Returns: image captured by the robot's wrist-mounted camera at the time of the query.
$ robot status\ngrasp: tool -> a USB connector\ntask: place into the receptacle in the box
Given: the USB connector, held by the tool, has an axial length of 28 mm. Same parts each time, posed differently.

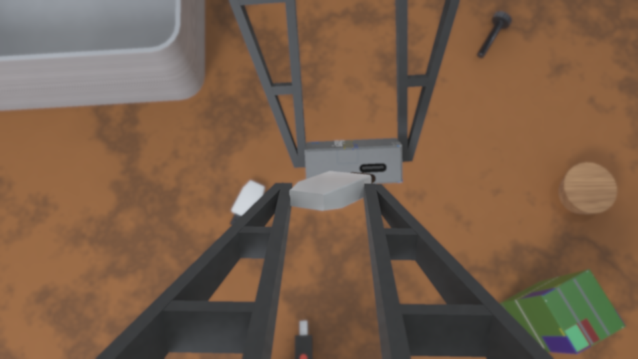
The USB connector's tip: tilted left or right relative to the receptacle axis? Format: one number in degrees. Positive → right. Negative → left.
30.6
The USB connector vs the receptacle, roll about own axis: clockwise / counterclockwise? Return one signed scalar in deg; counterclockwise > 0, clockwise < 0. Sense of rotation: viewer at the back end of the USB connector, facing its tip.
-1.4

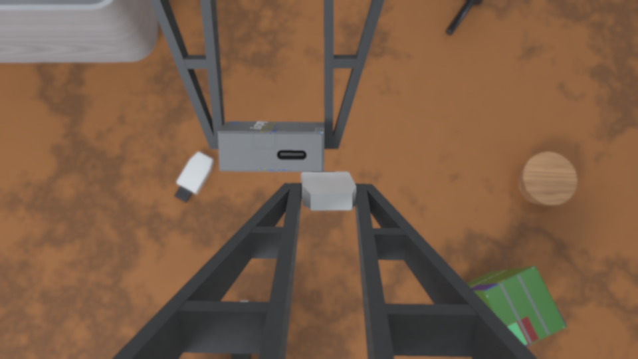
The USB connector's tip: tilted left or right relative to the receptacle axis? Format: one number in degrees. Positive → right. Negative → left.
-4.5
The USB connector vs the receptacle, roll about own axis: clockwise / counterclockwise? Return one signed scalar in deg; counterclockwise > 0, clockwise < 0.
0.0

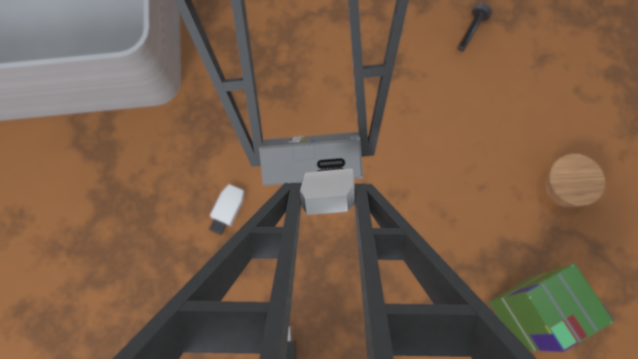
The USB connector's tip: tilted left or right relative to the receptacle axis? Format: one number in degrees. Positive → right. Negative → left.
1.7
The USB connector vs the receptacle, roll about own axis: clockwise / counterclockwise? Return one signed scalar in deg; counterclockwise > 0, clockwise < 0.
1.1

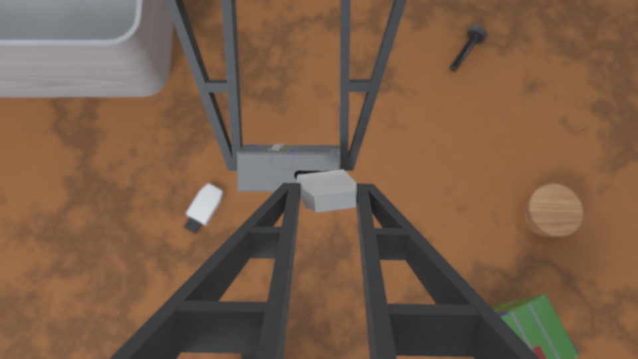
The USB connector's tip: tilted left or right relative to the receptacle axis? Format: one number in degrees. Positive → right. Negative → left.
-9.5
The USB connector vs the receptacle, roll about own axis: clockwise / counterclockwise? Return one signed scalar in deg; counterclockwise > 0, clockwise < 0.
5.9

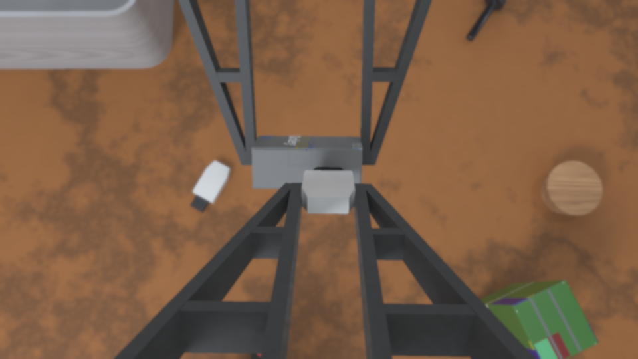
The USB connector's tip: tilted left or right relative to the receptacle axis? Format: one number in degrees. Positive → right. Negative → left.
0.0
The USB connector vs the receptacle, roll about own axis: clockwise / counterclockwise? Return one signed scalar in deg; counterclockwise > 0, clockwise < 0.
0.0
